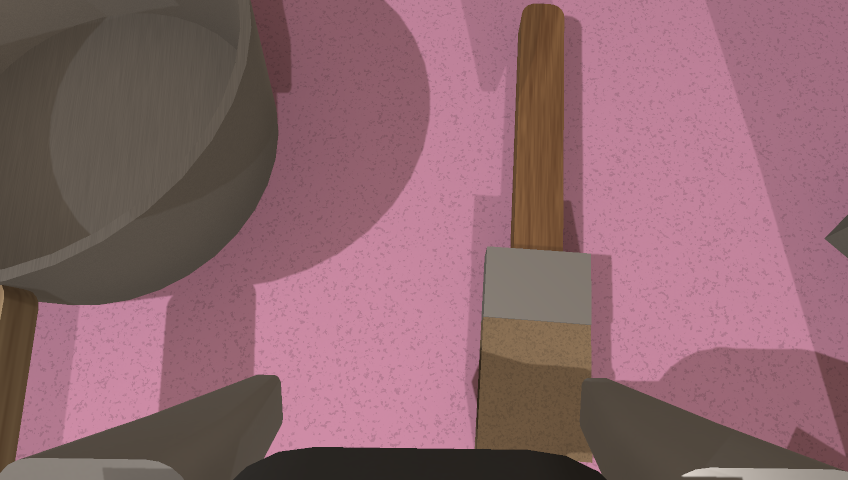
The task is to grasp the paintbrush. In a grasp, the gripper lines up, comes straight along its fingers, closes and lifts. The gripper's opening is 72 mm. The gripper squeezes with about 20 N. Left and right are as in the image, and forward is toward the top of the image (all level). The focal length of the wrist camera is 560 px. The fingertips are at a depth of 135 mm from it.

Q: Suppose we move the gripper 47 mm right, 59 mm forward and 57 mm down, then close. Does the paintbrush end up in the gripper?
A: Yes

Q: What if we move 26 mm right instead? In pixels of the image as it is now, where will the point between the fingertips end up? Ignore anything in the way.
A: (536, 401)

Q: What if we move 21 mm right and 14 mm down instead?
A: (509, 403)

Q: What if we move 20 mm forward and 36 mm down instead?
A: (431, 339)
